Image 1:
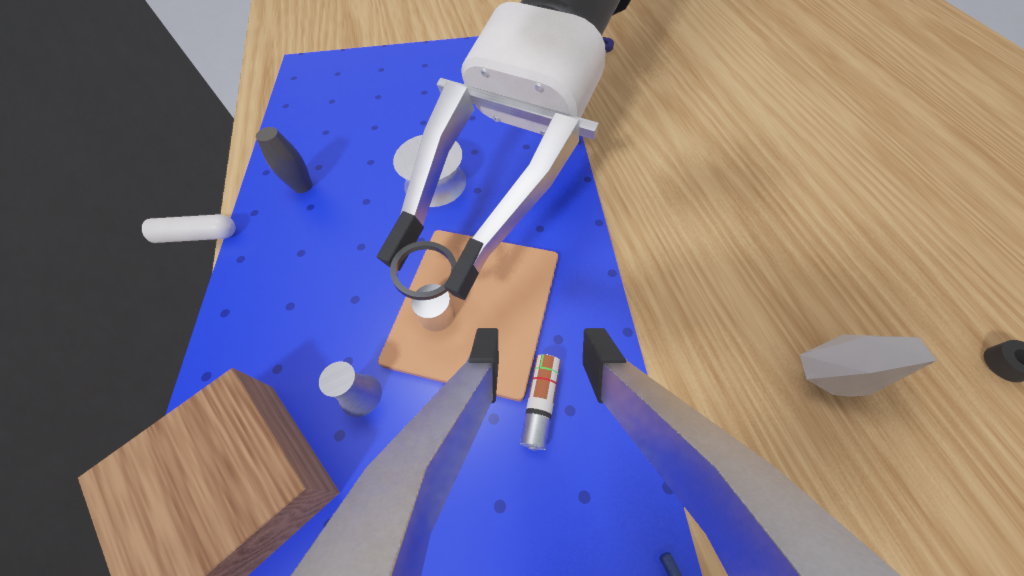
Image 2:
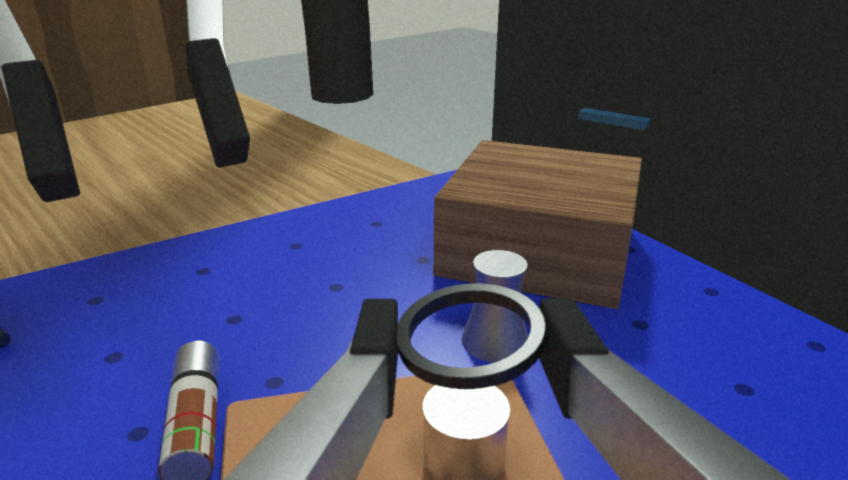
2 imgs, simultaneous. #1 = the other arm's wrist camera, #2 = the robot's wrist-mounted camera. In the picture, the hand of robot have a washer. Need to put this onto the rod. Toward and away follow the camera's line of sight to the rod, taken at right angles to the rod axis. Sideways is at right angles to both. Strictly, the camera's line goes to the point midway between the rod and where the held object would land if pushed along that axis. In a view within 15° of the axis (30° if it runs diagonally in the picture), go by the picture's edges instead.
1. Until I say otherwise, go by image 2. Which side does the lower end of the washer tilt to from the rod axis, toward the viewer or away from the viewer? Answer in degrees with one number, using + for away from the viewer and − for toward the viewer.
3
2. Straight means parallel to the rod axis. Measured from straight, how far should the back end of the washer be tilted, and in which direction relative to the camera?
3°, away from the camera
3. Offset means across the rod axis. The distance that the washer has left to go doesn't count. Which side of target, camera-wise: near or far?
Near.
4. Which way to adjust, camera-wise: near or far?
Far.
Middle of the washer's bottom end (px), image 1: (424, 271)
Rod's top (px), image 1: (430, 300)
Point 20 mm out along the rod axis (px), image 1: (422, 283)
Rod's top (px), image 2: (466, 406)
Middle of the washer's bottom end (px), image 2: (470, 338)
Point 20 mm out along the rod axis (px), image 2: (468, 345)
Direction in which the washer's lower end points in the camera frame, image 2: [0.12, 0.86, 0.49]
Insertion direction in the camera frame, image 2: [0.00, 0.89, 0.46]
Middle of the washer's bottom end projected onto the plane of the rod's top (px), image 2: (467, 418)
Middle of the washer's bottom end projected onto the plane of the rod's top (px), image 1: (434, 294)
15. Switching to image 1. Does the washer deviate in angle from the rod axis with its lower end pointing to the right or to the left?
Left
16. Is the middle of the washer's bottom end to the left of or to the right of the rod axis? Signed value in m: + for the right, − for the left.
0.0037
